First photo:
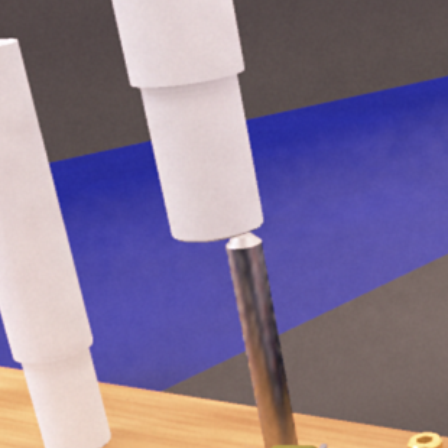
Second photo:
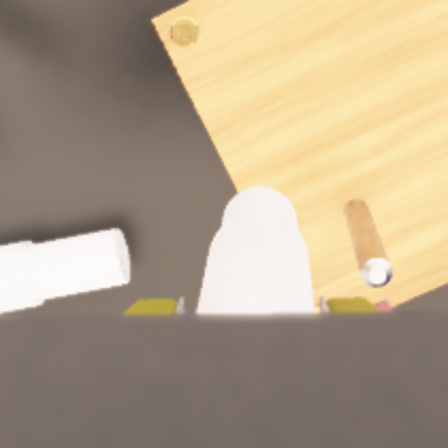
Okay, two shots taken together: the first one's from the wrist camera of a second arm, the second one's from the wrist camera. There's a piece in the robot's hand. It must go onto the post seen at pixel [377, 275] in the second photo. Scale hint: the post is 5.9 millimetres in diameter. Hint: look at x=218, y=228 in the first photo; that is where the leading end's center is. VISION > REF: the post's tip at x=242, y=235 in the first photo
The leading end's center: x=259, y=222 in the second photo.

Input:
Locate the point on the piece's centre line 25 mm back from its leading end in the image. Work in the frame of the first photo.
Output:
x=182, y=47
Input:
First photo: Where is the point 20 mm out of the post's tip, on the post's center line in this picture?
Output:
x=219, y=113
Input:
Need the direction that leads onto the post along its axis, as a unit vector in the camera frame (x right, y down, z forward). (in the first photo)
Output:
[0.10, 0.91, 0.40]
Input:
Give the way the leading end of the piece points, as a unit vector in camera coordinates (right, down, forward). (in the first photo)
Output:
[0.10, 0.91, 0.40]
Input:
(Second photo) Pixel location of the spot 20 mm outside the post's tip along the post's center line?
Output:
x=390, y=314
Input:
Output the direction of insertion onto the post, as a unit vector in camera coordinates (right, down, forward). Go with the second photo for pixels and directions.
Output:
[0.02, -0.28, 0.96]
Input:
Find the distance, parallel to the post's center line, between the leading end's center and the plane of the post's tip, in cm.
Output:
0.81 cm
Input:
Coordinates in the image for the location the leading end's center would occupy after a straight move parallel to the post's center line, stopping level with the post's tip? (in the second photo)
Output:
x=260, y=210
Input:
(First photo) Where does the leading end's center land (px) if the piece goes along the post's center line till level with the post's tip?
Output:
x=228, y=283
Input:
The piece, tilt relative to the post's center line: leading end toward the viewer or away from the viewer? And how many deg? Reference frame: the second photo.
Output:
Away, 0.1 degrees
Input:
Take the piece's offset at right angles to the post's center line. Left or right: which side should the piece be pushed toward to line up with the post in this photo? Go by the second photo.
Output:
right
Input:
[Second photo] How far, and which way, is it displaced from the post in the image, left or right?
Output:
19.1 mm left
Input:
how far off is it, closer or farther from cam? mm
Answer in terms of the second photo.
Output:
closer, 15.9 mm
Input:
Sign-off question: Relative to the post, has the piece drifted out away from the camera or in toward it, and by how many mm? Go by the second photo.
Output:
In toward the camera, 15.9 mm
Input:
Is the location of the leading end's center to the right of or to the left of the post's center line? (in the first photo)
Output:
Left
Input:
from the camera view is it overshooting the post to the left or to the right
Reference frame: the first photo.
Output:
to the left
